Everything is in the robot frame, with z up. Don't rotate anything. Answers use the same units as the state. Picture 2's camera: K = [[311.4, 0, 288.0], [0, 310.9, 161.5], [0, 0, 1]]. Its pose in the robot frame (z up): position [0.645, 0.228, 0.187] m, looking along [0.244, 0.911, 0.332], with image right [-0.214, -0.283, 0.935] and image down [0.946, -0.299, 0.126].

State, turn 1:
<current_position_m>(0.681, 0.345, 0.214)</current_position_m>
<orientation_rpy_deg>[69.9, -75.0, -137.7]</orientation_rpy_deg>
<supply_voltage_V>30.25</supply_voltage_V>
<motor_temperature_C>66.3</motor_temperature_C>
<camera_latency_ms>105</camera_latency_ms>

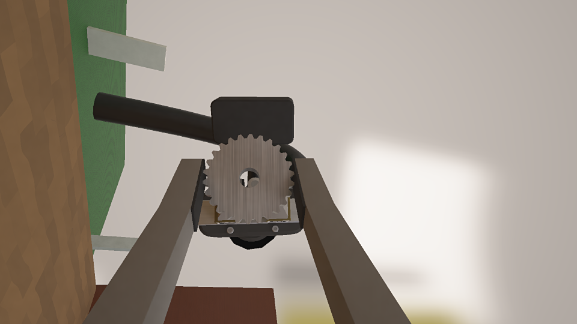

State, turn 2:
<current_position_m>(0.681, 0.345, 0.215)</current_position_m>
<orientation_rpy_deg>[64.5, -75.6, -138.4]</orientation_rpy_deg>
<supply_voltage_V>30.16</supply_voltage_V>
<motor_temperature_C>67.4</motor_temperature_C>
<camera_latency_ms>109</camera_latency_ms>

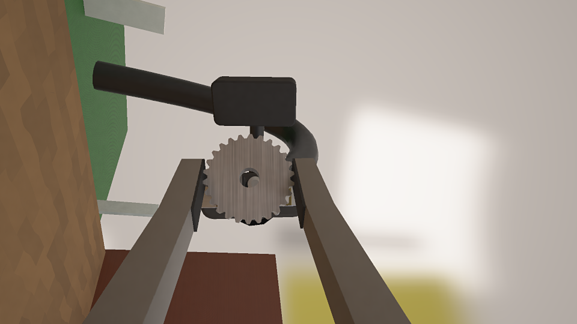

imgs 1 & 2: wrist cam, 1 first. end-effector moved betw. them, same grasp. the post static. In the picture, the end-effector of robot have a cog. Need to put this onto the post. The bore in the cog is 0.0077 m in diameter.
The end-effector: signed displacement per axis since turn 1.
(0.000, 0.000, 0.001)

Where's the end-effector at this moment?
(0.681, 0.345, 0.215)

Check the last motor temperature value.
67.4 C
